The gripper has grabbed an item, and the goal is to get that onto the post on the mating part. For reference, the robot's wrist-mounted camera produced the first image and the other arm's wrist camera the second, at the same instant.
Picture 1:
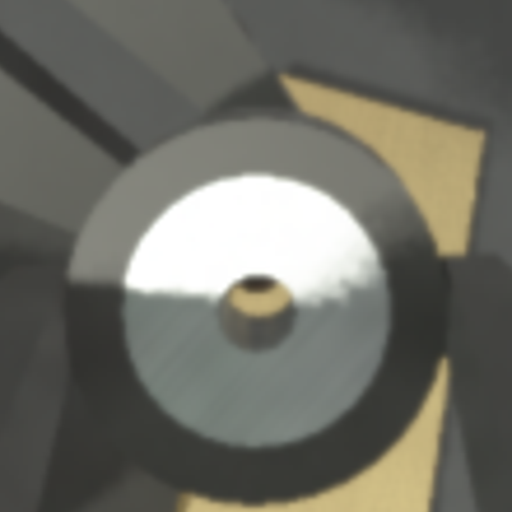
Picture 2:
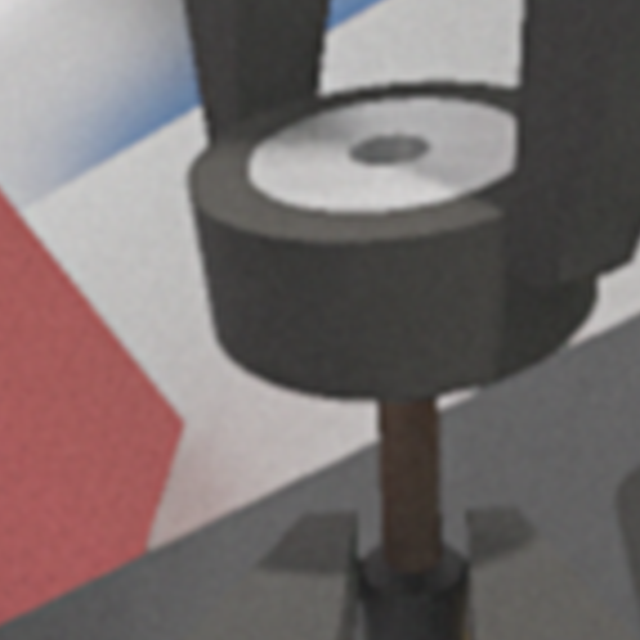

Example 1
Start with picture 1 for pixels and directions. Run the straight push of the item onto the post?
No. Swing the item's rear end 5.2° further from the camera, pivoting on its leading end. Shift the item 0.6 mm nearer to the camera. Then guide it straight on.
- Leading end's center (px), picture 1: [260, 279]
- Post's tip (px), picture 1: [256, 269]
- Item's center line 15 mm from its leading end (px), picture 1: [257, 306]
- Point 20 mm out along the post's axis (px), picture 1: [251, 321]
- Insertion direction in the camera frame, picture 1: [-0.02, -0.07, 1.00]
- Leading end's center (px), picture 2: [406, 300]
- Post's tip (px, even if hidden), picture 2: [405, 320]
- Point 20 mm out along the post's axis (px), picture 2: [399, 147]
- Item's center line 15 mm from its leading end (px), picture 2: [392, 175]
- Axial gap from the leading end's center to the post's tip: 2.0 mm
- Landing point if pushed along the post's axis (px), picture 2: [406, 317]
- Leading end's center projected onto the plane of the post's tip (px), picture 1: [260, 274]
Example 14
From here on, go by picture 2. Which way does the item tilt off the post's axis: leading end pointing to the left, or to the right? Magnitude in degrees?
Right, 4.2°
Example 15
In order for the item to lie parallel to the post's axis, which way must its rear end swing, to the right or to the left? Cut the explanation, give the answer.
Right
